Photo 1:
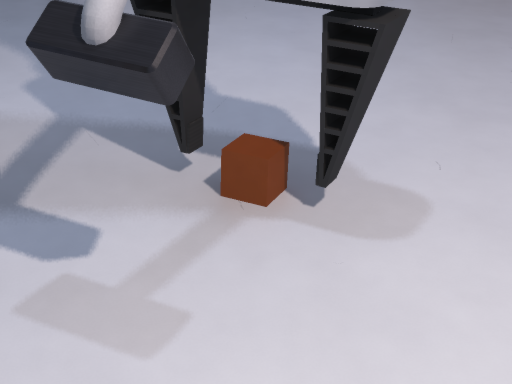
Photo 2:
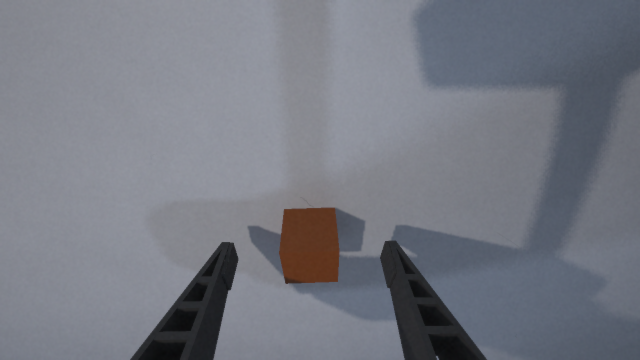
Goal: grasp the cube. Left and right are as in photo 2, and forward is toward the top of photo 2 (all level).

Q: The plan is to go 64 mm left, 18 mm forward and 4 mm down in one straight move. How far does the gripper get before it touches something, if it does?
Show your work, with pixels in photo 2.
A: Path of the gripper's tip: [310, 249] to [177, 224]
Height above the table: 16 mm to 12 mm
After 25 mm, a finger hits the cube at [338, 270].
Answer: About 25 mm
